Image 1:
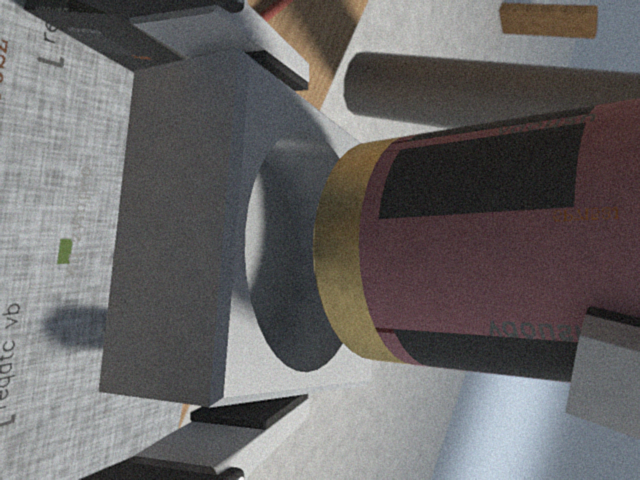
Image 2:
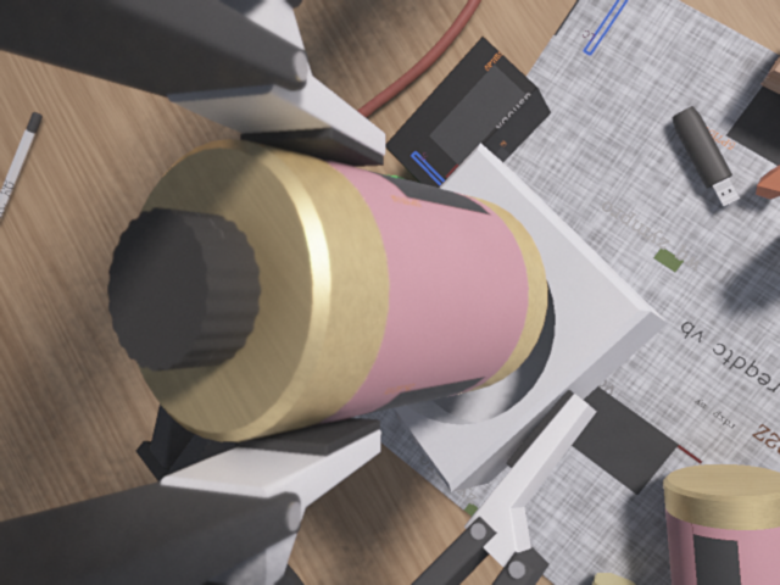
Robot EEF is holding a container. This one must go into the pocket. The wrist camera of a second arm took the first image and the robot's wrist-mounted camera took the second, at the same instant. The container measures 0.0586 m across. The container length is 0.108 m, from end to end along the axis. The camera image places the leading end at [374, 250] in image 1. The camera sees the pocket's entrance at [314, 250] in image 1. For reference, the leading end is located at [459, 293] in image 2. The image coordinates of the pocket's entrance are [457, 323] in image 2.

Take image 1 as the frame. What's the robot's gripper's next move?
Swing the container's rear end 10 deg away from the camera, pivoting on its leading end. Move the container 9.8 mm toward the camera. Then push it straight in.
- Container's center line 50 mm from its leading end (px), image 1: [567, 245]
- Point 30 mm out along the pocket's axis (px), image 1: [422, 248]
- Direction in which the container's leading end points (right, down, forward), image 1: [-0.79, 0.03, 0.61]
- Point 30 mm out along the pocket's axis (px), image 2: [415, 312]
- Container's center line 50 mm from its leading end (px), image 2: [356, 292]
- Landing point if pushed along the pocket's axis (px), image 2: [476, 300]
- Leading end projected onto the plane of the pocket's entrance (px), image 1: [330, 251]

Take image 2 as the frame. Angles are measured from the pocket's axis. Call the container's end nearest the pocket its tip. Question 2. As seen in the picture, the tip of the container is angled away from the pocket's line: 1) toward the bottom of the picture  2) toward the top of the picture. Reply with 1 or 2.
2

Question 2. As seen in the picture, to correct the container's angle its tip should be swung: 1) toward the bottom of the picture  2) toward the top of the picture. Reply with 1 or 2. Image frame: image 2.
1

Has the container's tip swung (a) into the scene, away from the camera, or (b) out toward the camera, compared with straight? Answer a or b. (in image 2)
b
